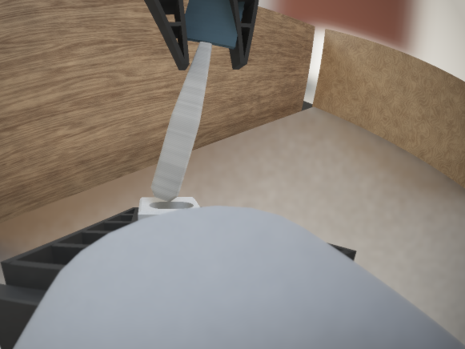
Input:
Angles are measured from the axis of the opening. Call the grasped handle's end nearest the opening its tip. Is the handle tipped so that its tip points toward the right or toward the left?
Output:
Its tip points toward the left.

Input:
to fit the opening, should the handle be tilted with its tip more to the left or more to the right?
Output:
right

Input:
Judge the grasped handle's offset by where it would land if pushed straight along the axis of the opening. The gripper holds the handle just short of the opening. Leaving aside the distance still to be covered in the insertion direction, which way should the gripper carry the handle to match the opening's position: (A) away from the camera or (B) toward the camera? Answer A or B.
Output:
B

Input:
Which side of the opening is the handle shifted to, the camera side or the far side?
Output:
The far side, 2.8 mm.

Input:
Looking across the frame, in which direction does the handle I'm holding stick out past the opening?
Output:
To the left.
